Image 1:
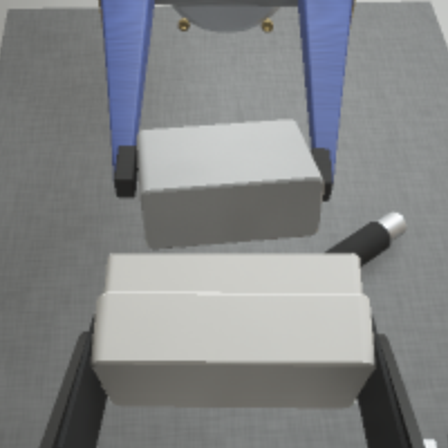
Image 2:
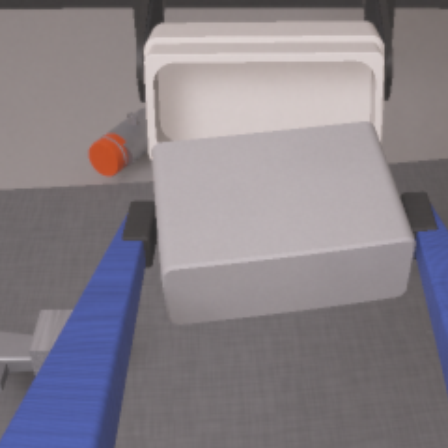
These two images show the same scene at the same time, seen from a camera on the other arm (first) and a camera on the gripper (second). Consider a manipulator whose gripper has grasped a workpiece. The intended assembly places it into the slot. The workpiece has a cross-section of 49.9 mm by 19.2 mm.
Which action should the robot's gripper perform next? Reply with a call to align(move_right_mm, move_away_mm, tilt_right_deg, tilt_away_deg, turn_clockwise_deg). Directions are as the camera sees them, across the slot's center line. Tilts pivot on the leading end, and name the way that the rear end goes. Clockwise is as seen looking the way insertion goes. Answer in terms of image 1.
align(-0.2, -4.4, 8, -22, 1)
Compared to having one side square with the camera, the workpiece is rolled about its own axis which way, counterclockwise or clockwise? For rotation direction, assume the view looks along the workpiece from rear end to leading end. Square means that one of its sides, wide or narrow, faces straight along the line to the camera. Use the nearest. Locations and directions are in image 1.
Counterclockwise
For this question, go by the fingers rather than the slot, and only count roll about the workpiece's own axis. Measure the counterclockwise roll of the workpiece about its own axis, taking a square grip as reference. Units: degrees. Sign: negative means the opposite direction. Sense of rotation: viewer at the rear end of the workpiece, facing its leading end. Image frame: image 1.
-2
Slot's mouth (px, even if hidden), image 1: [232, 282]
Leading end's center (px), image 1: [233, 215]
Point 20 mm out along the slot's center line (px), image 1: [232, 216]
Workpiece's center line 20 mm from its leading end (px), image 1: [224, 178]
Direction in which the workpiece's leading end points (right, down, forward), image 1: [0.12, 0.71, -0.70]
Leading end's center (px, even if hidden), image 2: [264, 161]
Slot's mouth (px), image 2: [264, 109]
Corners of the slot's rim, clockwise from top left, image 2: [152, 62], [376, 60], [373, 153], [156, 155]
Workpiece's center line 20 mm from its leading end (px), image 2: [278, 227]
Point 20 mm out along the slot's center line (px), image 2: [264, 137]
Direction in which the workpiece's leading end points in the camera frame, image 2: [-0.14, -0.60, 0.79]
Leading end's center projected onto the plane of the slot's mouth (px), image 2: [264, 126]
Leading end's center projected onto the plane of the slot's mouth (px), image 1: [233, 291]
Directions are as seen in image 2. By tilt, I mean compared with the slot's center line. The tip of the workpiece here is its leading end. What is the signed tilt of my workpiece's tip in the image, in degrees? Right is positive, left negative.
-8°
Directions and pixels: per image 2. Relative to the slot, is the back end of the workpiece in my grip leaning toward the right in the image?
Yes
